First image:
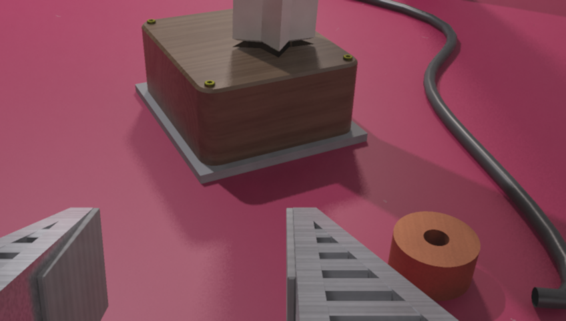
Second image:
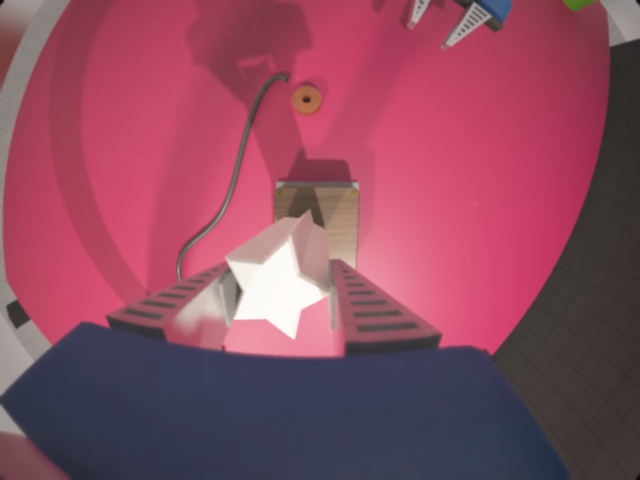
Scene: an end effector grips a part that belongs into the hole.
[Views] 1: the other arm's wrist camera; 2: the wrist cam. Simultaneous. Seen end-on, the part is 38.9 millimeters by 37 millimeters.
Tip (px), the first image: [271, 34]
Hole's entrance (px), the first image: [271, 40]
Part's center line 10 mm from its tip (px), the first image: [272, 14]
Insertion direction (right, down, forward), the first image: [-0.03, 0.84, 0.54]
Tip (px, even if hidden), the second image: [303, 229]
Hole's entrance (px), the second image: [303, 229]
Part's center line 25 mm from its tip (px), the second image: [301, 234]
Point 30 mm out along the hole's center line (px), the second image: [301, 236]
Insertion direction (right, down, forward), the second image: [0.00, -0.24, 0.97]
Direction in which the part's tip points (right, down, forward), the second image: [0.01, -0.19, 0.98]
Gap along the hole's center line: 2.8 mm
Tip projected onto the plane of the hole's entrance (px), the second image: [303, 229]
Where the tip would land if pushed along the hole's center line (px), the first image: [271, 40]
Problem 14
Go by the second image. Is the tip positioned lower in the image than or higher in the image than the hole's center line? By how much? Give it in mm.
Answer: Lower, 0.1 mm
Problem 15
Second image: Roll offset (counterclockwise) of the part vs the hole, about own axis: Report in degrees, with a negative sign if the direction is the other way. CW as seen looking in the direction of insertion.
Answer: 0
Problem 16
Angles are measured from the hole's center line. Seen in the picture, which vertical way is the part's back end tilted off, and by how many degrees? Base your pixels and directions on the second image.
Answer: Up, 3°
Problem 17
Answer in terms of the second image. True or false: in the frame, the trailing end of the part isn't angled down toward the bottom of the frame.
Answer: True
